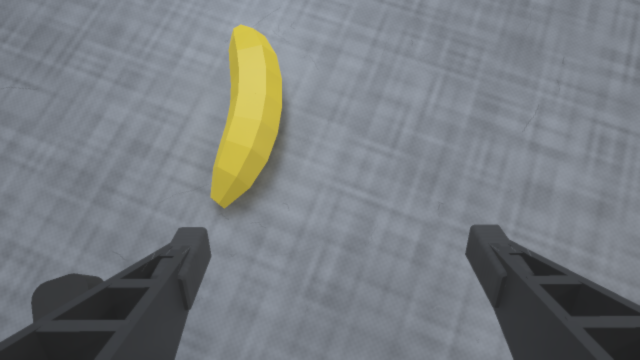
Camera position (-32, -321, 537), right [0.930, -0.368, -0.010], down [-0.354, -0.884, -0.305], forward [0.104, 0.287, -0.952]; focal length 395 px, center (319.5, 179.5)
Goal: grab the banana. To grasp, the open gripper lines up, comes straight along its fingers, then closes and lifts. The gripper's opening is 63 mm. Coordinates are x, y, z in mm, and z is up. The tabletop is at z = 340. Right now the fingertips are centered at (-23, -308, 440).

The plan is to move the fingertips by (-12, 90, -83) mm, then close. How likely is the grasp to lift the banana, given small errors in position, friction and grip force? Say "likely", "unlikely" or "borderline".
borderline

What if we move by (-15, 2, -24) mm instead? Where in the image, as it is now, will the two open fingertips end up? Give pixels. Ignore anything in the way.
(181, 266) and (391, 265)

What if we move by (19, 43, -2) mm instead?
(233, 81) and (453, 78)

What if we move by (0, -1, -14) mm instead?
(225, 254) and (451, 252)
